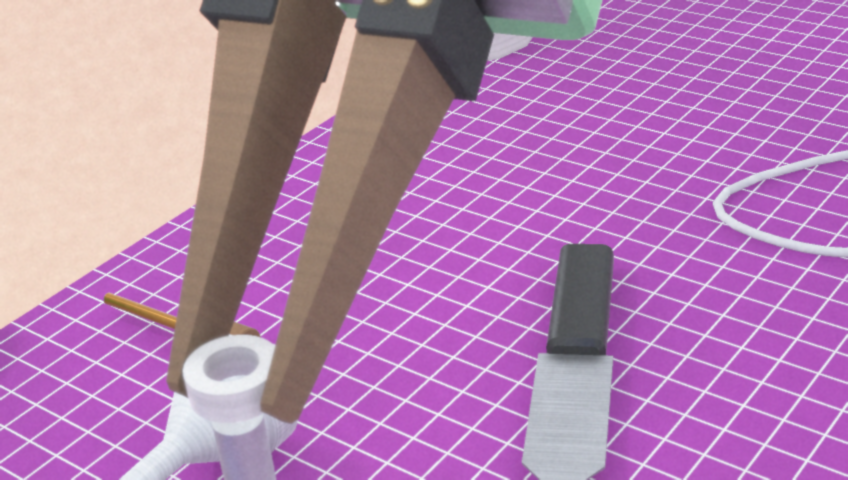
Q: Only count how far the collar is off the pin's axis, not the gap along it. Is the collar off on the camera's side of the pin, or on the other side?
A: the camera's side

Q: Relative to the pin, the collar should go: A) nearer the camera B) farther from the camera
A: B

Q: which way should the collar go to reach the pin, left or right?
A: left
